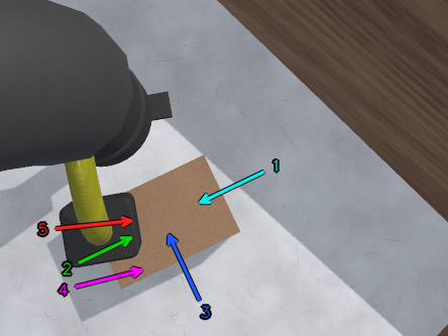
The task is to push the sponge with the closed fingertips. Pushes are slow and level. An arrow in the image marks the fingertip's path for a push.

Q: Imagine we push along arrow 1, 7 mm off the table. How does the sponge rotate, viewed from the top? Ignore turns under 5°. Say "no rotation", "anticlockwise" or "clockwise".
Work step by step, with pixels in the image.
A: The push goes from (263, 172) to (200, 202).
In the image, it goes mostly left.
The center of mass is at (164, 220).
The push's line passes through the center of mass.
Pushing left, through the center of mass, slides it with almost no turn.
Answer: no rotation
